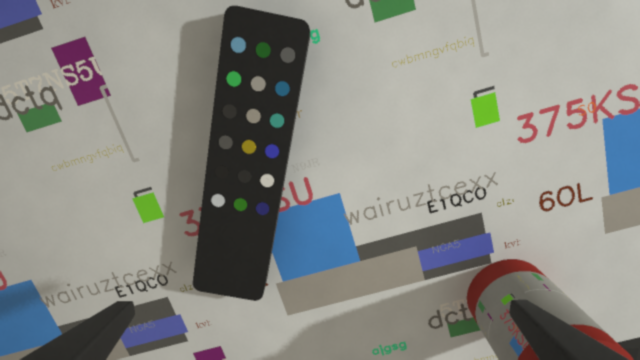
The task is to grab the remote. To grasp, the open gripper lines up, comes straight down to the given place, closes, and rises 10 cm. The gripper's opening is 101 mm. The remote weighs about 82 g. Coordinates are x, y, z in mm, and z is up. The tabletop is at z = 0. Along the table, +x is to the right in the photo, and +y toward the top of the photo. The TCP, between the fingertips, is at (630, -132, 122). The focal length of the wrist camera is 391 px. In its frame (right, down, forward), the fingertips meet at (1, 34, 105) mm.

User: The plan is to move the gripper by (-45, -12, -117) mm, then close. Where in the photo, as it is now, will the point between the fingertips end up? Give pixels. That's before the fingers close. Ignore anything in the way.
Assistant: (241, 202)

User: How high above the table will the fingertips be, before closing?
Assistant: 5 mm

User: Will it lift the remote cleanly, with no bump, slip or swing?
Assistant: Yes
